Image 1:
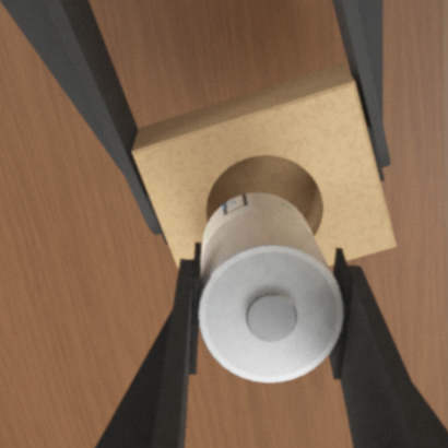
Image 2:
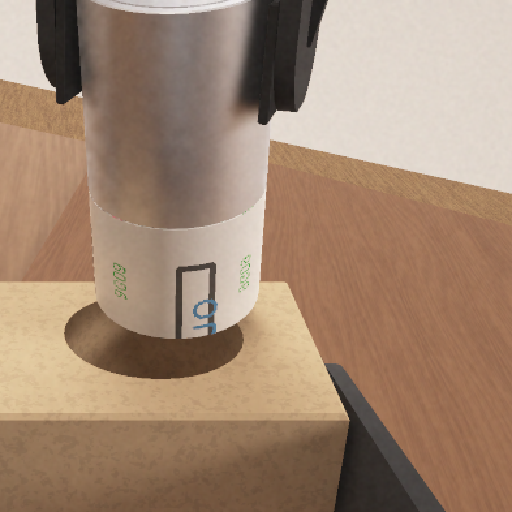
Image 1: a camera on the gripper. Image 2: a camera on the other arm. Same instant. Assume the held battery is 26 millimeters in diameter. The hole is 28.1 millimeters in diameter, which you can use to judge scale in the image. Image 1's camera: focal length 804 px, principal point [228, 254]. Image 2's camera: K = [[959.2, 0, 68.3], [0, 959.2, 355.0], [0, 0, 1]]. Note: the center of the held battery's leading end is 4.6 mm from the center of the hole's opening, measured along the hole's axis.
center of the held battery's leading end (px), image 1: [257, 246]
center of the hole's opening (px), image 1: [264, 210]
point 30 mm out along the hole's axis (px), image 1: [271, 268]
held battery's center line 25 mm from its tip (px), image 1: [263, 276]
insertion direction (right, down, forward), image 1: [-0.01, -0.44, 0.90]
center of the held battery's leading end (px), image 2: [176, 289]
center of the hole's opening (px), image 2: [153, 332]
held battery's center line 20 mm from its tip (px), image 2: [176, 179]
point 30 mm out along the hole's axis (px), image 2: [162, 146]
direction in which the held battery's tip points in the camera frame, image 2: [0.07, 0.76, 0.65]
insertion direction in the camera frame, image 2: [0.00, 0.87, 0.50]
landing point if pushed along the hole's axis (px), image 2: [174, 314]
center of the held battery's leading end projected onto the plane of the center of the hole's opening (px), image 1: [256, 237]
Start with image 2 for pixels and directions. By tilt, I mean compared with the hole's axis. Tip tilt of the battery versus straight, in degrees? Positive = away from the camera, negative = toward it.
+11°
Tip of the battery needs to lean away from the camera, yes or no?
No
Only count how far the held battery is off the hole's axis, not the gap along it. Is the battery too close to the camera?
No.
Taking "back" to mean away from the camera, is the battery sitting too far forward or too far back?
too far back
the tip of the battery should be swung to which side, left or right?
left
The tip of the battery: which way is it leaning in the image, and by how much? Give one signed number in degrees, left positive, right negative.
-3°
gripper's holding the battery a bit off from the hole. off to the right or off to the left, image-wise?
to the right
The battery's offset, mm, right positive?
3.2 mm
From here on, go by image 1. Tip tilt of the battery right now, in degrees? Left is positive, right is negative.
+2°
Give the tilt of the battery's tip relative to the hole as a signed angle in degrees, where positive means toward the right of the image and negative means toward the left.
-2°
